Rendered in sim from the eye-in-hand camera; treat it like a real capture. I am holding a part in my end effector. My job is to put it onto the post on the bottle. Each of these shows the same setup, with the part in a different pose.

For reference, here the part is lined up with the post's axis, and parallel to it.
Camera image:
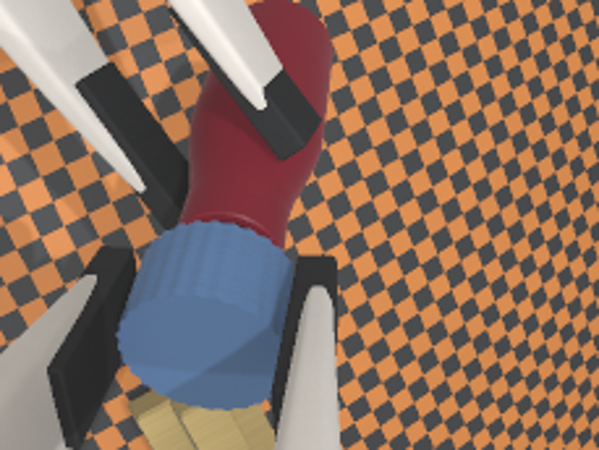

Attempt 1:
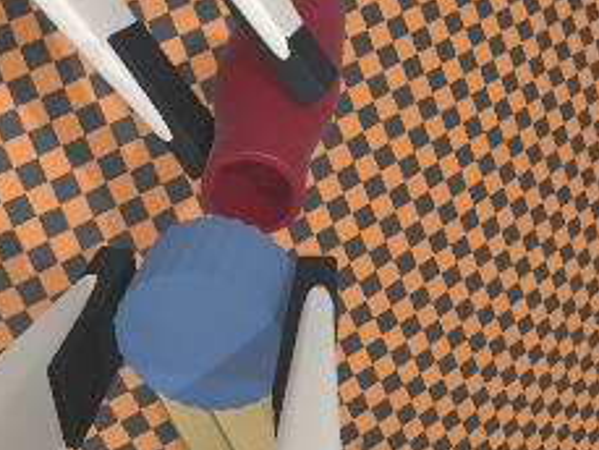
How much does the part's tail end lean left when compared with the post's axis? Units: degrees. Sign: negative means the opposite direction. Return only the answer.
4
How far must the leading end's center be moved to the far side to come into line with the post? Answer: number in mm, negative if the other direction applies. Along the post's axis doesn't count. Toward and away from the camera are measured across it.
-4.0
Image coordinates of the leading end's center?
(222, 284)
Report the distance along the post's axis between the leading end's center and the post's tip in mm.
20.0 mm
